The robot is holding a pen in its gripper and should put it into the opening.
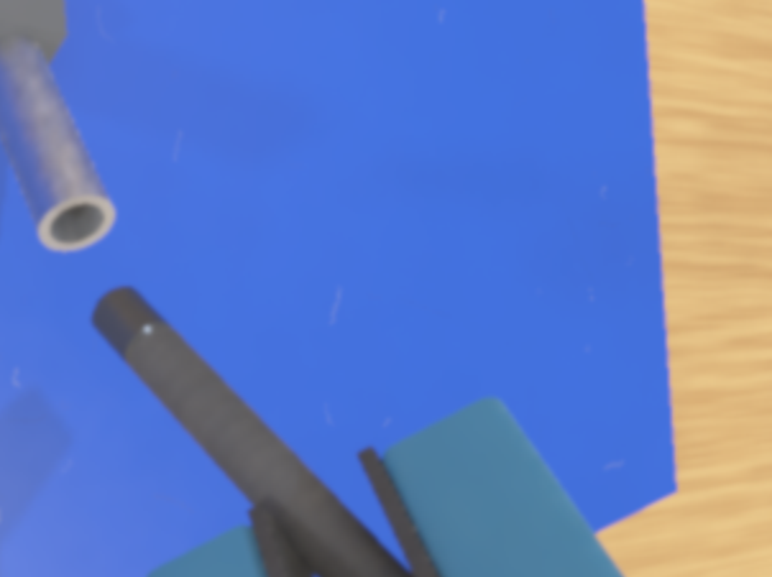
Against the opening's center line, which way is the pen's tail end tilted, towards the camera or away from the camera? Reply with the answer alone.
towards
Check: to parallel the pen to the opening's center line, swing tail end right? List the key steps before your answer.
Leading end at [111, 304]
30 mm back along its center line: [250, 454]
If it were straight, that would be at [193, 496]
The difference has a component of 69.2 px right
At about 8.46 px/mm, that's 69.2 / 8.46 = 8.2 mm
Its tail end leans asin(8.2 / 30) = 16° that way, so its leading end points left
Answer: no
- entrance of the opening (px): [77, 223]
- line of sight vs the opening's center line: 51°
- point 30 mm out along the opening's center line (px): [149, 394]
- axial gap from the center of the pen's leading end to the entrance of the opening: 14.7 mm
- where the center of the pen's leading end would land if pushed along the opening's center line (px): [78, 226]
